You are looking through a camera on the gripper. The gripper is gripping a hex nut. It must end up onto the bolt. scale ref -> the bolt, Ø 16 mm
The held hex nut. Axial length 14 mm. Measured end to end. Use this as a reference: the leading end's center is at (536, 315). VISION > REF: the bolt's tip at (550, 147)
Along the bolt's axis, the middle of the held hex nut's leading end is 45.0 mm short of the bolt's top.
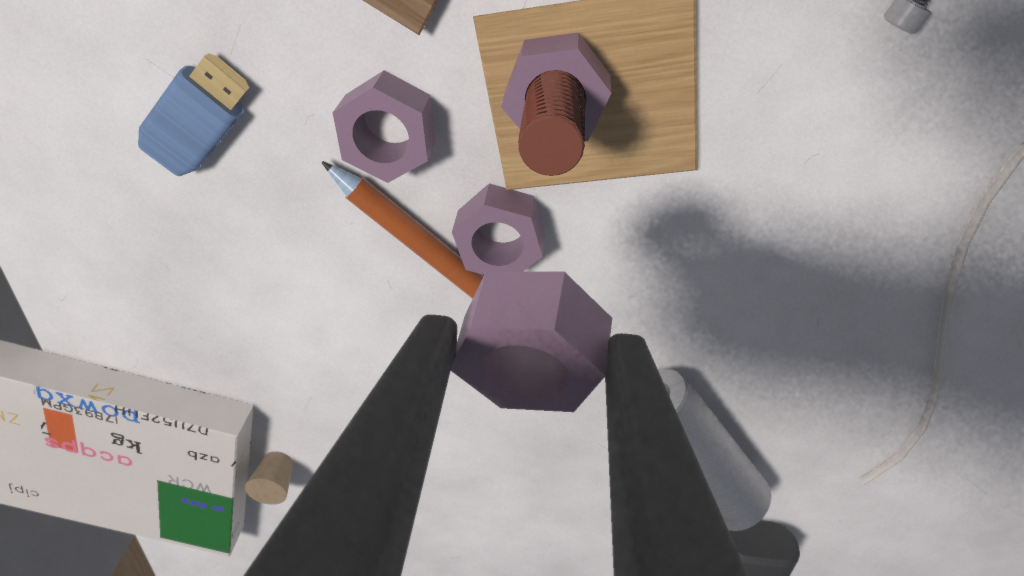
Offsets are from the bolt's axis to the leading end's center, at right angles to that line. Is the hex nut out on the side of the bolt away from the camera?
Yes
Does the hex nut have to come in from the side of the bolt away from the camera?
Yes
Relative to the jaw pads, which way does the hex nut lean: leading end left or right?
right
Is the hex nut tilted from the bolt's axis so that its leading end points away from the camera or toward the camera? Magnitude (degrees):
toward, 12°
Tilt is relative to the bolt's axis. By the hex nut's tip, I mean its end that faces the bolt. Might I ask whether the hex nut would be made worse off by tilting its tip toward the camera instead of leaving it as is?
Yes
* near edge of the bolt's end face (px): (553, 118)
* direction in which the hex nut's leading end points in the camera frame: [0.18, -0.75, 0.64]
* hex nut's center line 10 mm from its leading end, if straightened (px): (533, 349)
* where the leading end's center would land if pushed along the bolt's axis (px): (547, 199)
